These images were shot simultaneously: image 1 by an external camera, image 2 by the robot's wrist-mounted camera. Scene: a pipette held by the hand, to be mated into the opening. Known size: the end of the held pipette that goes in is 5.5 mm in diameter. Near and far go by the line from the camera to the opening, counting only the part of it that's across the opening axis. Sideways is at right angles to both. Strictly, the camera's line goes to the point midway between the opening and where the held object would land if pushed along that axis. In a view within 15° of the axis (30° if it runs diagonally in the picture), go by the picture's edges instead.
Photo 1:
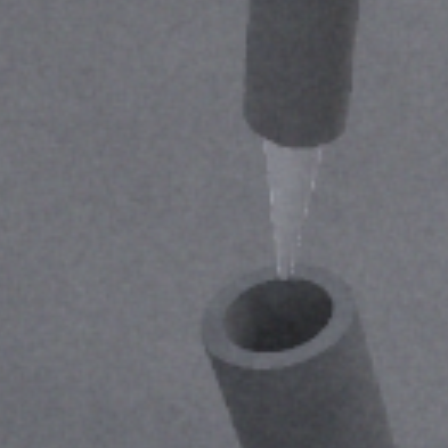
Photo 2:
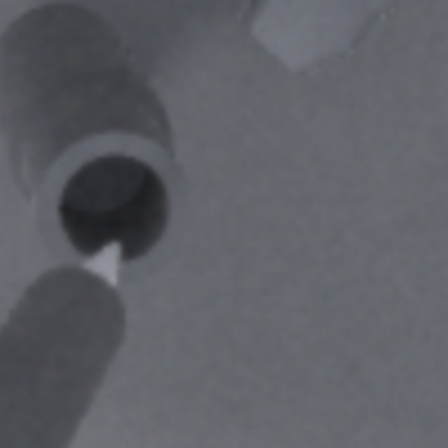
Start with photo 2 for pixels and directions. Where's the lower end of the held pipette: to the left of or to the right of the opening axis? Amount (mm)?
Left, 1.2 mm
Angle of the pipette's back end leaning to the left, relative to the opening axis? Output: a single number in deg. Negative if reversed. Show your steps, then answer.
Tip at (115, 247)
30 mm back along its center line: (44, 365)
If it were straight, that would be at (155, 355)
The difference has a component of 107.7 px to the left
At about 13.2 px/mm, that's 107.7 / 13.2 = 8.2 mm
Its back end leans asin(8.2 / 30) = 16° that way, so its tip points to the right
Answer: 16
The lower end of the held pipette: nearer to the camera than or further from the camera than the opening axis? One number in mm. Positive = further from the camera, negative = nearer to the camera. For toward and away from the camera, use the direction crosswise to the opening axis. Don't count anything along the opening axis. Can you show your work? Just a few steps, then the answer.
Photo 2: tip at (115, 247), opening at (114, 209)
Photo 1: tip at (284, 276), opening at (278, 314)
Let g be the gap along the axis, d the offset away from photo 2's camera, and s the offset to the right in photo 2
s ≈ -1.2 mm
In photo 2 it looks 3.2 mm out along the axis: 0.27 g + 0.96 d + 0.01 s = 3.2
In photo 1 it looks 3.2 mm out along the axis: 0.76 g + 0.64 d + 0.11 s = 3.2
Solving: g = 2.1 mm, d = 2.8 mm
Answer: 2.8
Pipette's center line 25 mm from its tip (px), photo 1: (299, 61)
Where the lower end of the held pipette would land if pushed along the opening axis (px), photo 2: (113, 241)
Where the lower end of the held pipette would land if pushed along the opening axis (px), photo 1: (289, 293)
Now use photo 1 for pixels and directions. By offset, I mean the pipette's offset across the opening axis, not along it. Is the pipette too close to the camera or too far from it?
Too far
